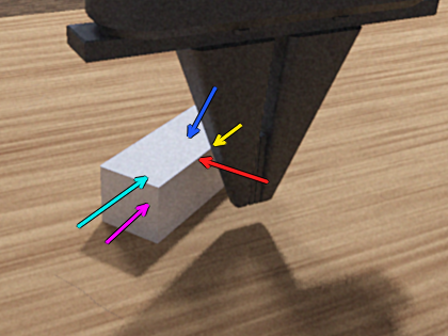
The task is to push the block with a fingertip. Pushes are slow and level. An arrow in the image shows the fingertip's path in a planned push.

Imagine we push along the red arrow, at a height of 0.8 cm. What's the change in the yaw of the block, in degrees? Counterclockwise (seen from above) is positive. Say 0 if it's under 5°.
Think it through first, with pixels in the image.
The push goes from (266, 181) to (201, 159).
In the image, it goes mostly left.
The center of mass is at (179, 167). Projected to the push's height, it's at (178, 175).
The push's line passes above the center of mass.
Pushing left, above the center of mass, turns it counterclockwise.
Answer: 30
